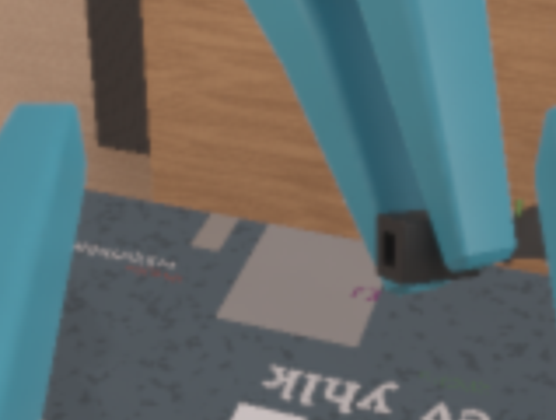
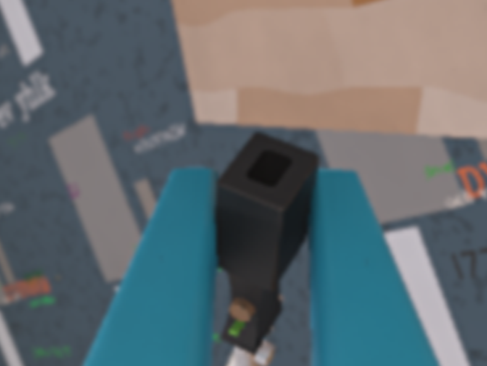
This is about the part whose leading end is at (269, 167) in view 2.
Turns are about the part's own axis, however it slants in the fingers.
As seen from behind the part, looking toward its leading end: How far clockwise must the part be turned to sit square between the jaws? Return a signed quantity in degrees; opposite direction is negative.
26

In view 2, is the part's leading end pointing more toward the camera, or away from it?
toward

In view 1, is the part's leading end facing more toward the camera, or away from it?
toward

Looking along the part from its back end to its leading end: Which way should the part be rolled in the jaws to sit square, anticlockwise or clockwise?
clockwise
